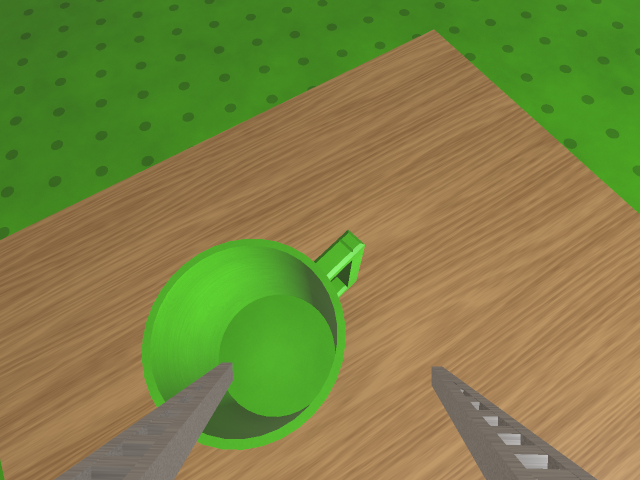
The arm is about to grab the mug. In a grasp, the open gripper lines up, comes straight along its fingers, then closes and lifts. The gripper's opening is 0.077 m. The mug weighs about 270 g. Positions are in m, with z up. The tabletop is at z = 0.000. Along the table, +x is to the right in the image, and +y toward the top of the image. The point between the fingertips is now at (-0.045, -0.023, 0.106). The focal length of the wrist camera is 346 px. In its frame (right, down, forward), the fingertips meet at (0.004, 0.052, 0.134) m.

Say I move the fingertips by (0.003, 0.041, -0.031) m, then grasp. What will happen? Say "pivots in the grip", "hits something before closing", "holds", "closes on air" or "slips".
holds
